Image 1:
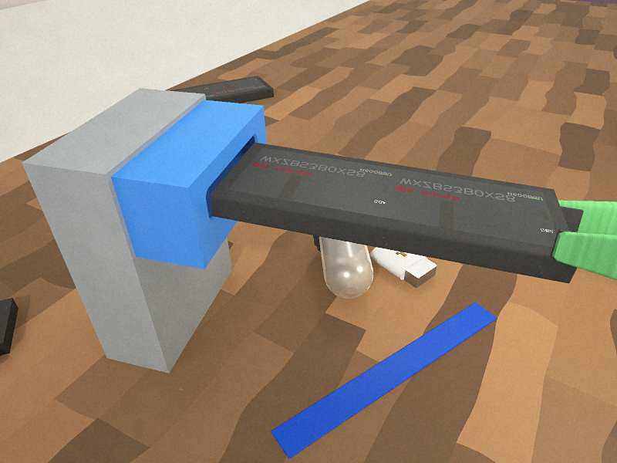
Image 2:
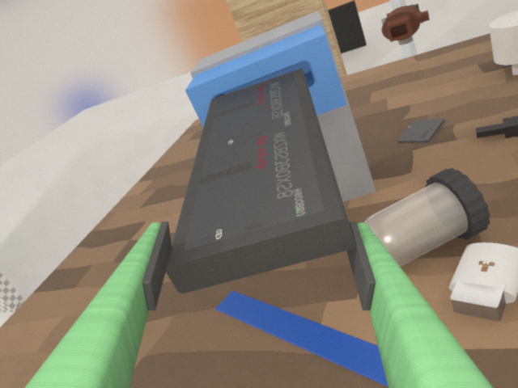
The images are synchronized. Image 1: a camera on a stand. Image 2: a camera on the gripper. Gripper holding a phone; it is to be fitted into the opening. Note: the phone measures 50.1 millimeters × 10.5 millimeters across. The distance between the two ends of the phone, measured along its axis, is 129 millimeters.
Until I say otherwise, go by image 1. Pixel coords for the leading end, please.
(235, 176)
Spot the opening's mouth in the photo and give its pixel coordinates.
(235, 174)
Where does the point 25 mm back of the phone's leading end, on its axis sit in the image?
(292, 185)
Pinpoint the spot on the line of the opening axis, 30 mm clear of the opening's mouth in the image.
(303, 182)
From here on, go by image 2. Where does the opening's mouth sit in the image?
(263, 92)
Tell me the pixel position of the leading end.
(258, 93)
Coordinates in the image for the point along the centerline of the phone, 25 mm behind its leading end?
(258, 111)
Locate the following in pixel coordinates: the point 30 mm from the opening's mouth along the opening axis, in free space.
(260, 110)
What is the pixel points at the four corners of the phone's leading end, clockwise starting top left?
(209, 99), (302, 67), (308, 87), (217, 117)
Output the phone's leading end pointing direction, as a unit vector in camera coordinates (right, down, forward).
[0.00, -0.53, 0.85]
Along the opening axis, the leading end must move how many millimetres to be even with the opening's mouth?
1 mm
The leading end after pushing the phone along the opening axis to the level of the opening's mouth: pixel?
(258, 92)
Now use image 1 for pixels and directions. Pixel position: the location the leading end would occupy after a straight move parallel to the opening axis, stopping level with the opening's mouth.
(233, 175)
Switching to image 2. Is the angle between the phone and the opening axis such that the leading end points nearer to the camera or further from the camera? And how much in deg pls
2 deg nearer
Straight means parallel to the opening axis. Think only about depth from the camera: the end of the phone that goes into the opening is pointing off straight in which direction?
Toward the camera
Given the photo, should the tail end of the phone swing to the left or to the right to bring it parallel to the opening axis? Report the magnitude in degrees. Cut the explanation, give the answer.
3 deg left
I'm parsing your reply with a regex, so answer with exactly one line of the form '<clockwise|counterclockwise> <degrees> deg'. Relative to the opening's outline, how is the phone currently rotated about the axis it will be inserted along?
clockwise 3 deg
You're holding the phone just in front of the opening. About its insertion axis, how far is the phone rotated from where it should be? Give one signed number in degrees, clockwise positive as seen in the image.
+3°
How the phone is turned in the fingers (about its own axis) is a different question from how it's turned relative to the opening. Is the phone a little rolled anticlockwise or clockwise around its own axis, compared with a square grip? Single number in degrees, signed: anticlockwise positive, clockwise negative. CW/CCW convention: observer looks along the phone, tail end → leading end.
+19
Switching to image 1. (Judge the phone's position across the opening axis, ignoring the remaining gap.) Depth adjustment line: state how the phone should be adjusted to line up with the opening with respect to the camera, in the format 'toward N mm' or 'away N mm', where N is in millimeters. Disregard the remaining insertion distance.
away 2 mm
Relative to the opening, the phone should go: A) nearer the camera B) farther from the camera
B
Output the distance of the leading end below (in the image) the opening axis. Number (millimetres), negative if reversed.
+1
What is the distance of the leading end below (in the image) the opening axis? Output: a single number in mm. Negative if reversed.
+1
